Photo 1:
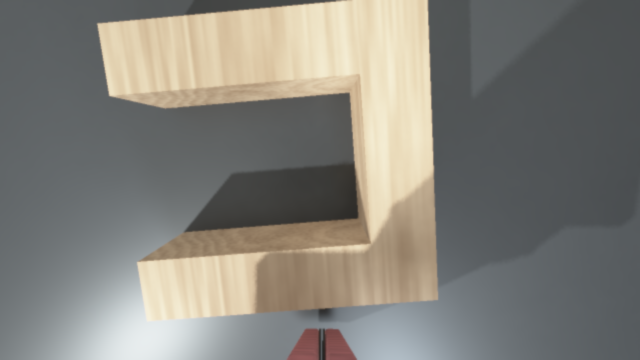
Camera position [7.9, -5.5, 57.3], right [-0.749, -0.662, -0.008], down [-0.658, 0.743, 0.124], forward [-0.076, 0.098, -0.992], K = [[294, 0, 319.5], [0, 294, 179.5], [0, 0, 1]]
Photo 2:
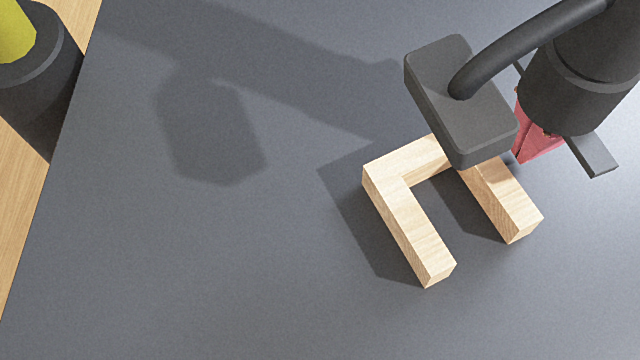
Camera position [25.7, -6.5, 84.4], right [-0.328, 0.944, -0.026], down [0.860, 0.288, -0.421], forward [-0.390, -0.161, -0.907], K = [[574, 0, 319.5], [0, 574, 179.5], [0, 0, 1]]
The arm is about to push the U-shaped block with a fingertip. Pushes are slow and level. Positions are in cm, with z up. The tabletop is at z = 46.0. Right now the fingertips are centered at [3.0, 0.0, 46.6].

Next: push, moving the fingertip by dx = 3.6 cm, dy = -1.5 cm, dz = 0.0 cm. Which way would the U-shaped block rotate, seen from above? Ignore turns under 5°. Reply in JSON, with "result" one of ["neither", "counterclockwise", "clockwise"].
{"result": "clockwise"}
